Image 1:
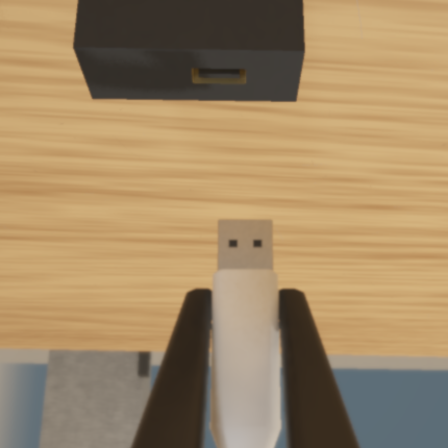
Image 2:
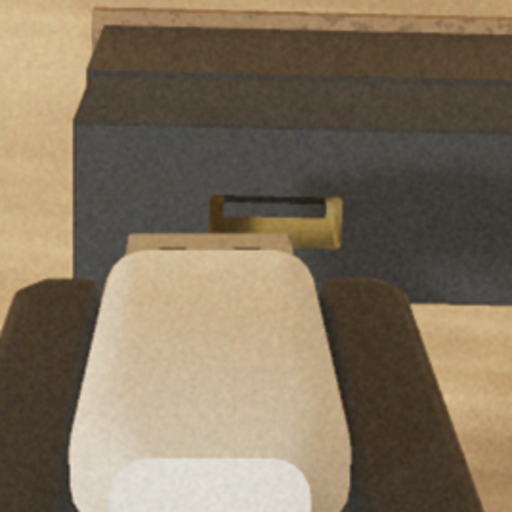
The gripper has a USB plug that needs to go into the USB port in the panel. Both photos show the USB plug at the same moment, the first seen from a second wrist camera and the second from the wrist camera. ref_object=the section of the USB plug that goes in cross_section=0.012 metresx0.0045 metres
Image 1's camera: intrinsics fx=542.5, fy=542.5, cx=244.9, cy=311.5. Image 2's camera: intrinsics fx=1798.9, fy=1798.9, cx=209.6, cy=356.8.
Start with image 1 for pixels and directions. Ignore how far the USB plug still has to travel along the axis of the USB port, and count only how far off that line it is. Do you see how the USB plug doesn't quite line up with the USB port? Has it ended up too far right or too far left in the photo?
It's ended up too far right.

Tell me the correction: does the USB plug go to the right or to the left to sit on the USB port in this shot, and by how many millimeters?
To the left, 6 millimeters

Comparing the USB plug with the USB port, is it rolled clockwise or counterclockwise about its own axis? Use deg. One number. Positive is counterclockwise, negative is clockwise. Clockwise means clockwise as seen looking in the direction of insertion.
1

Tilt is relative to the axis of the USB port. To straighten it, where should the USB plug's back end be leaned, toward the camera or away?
It should be leaned toward the camera.

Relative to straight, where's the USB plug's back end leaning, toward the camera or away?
It's leaning away from the camera.

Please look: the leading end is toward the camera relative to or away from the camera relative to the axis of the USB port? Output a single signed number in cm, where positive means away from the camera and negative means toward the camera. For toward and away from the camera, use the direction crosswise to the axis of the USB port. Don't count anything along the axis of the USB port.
0.5

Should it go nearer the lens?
Yes
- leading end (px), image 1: (245, 223)
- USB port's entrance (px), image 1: (219, 76)
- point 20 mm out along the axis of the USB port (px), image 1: (217, 152)
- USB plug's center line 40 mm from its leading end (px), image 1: (245, 405)
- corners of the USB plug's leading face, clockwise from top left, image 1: (217, 218), (272, 218), (271, 227), (218, 227)
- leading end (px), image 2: (210, 262)
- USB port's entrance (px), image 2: (275, 222)
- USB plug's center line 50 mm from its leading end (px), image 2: (210, 503)
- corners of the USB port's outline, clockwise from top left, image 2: (209, 194), (342, 197), (340, 249), (208, 246)
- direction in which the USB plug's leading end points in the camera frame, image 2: [0.00, -0.28, 0.96]
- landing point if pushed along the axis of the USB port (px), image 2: (210, 164)
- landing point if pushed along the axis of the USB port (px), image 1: (245, 92)
